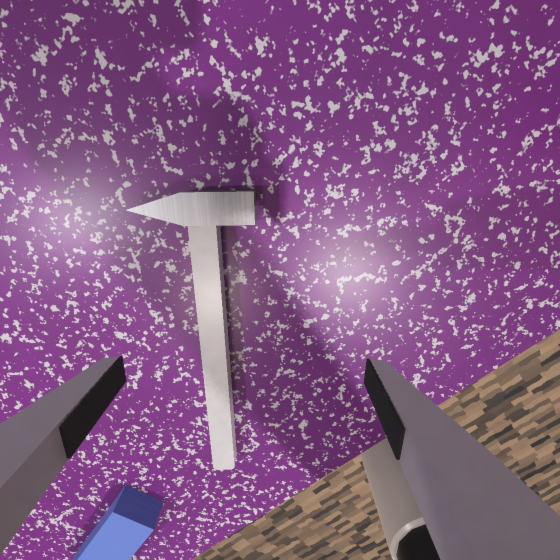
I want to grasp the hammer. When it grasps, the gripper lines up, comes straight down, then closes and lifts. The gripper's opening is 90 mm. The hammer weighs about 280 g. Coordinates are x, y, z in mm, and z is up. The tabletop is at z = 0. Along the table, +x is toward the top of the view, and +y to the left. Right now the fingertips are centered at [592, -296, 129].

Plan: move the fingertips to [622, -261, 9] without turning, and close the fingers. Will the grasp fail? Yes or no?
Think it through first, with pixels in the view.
Open fingertips: [145, 232] and [273, 234]
Their height above the table: 9 mm
Way in: clear.
The fingers overlap it by 7 mm from their tips.
Width at the pads: 18 mm
Once gripped, the pads press on it head-on.
Weight: about 280 g
Center of mass: [208, 233], 2 mm horizontally from the middle of where it's gripped
The pads can hold that.
Answer: No

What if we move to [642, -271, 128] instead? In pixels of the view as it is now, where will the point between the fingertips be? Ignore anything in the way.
[164, 236]

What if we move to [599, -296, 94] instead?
[251, 312]
